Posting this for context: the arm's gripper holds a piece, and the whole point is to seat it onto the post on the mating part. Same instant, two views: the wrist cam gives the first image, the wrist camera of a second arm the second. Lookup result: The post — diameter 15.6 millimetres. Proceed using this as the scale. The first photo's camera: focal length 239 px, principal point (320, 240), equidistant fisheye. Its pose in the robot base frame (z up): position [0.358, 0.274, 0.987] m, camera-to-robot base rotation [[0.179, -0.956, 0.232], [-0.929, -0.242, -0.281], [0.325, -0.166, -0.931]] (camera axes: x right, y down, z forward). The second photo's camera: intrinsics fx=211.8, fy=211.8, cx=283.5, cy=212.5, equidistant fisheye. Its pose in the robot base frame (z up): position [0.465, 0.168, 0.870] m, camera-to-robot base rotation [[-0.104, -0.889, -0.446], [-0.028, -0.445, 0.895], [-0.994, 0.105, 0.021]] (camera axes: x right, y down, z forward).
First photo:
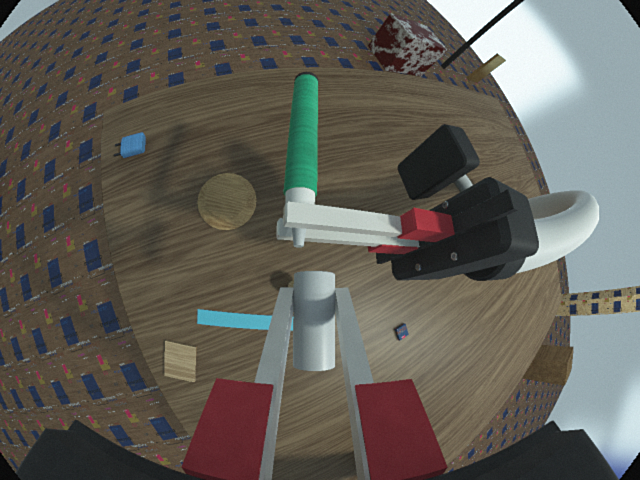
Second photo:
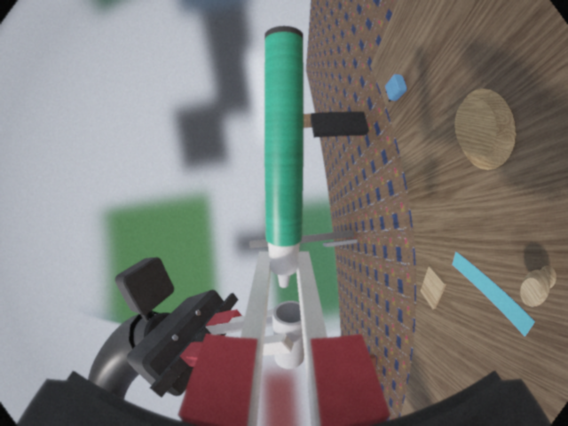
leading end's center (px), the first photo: (314, 274)
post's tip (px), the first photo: (298, 246)
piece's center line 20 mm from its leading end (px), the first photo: (314, 314)
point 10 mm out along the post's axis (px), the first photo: (298, 266)
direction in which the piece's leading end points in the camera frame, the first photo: [0.00, -0.96, 0.29]
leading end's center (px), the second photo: (290, 312)
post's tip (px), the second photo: (284, 284)
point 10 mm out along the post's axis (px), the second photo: (284, 298)
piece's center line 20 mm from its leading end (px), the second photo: (290, 334)
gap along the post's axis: 13 mm
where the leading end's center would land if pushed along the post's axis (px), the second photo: (291, 295)
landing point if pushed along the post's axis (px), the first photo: (314, 249)
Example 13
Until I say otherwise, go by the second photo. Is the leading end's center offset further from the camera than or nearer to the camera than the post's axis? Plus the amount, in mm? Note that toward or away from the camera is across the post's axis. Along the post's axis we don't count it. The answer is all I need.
9 mm nearer
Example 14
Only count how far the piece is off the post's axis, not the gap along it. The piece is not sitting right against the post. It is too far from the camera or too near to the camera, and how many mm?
Too near to the camera, by 9 mm.
